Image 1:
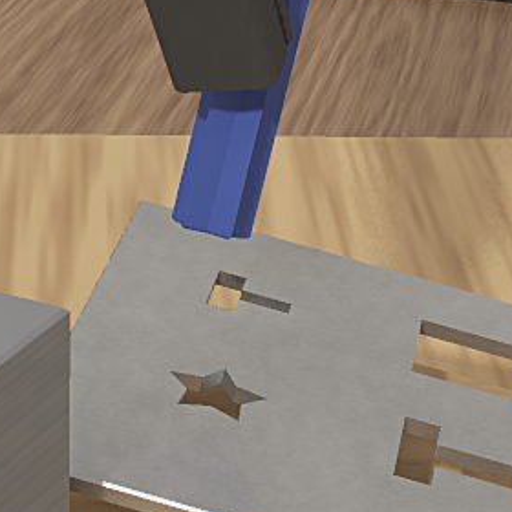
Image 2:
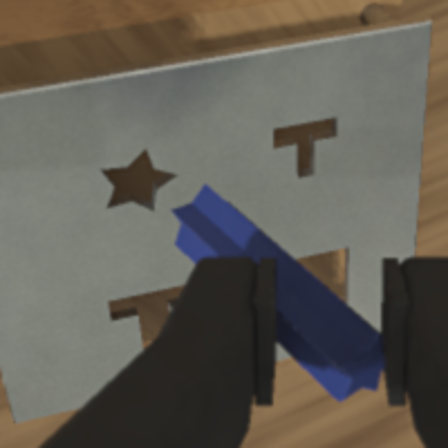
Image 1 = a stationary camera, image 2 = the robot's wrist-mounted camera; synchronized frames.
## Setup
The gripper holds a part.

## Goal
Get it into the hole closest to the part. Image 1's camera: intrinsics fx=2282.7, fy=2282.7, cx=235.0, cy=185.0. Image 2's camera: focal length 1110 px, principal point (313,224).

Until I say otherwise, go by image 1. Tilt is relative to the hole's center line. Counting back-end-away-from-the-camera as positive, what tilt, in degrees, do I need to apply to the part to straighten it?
-18.9 degrees

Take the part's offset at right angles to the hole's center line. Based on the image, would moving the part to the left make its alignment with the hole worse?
Yes

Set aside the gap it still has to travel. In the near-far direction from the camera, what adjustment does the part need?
Move it nearer the camera.
